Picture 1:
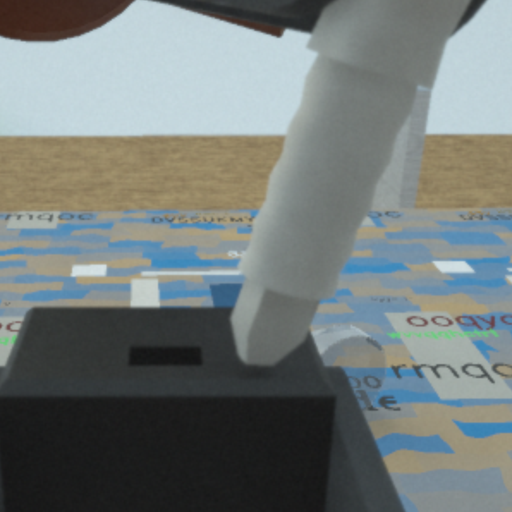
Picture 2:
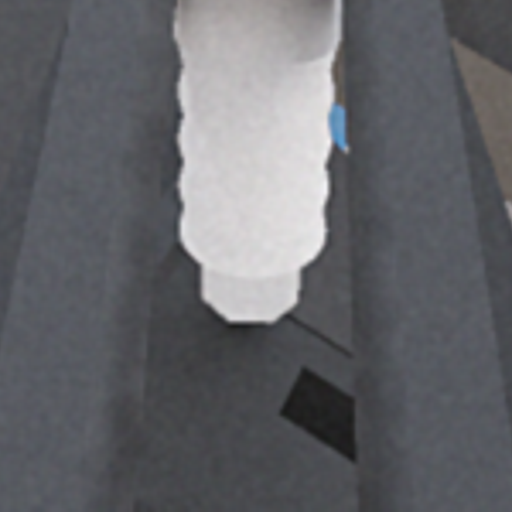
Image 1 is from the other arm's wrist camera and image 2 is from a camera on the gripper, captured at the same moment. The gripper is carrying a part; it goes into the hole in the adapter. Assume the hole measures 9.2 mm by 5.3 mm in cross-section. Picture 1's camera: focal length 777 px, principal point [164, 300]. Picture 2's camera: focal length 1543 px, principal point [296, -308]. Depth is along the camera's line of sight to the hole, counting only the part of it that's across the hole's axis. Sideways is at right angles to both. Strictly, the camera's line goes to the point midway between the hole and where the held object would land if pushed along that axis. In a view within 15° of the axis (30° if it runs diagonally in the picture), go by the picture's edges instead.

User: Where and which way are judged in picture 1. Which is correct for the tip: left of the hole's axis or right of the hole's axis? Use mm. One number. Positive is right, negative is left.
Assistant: 11.1

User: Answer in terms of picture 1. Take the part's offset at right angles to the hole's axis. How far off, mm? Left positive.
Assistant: -11.1 mm

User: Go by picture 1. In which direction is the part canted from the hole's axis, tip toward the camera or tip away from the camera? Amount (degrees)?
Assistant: toward, 2 degrees

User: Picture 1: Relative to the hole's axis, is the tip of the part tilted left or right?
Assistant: left

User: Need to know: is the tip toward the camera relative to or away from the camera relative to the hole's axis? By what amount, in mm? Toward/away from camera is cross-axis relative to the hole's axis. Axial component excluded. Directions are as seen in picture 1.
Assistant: toward, 2.9 mm

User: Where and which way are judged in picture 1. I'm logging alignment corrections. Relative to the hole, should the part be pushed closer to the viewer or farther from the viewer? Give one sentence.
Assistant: It should be pushed farther from the viewer.

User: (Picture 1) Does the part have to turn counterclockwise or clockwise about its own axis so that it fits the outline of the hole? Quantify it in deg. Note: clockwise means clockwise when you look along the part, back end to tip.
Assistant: clockwise, 23 degrees

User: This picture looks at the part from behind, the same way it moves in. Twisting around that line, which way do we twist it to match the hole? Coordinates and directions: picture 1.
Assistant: Clockwise.
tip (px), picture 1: [255, 360]
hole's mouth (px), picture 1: [165, 355]
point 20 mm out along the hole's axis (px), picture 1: [165, 201]
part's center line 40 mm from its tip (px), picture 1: [385, 24]
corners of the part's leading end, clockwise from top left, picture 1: [238, 355], [264, 357], [272, 365], [246, 363]
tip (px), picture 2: [250, 311]
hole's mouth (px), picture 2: [336, 418]
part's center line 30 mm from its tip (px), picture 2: [256, 66]
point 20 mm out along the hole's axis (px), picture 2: [414, 297]
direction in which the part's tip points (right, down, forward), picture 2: [-0.03, 0.86, 0.52]
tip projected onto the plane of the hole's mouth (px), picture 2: [247, 318]
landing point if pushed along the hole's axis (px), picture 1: [255, 369]

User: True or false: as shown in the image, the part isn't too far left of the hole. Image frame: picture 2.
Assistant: False

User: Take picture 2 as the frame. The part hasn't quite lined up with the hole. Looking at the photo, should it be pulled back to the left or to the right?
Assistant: It should be pulled back to the right.
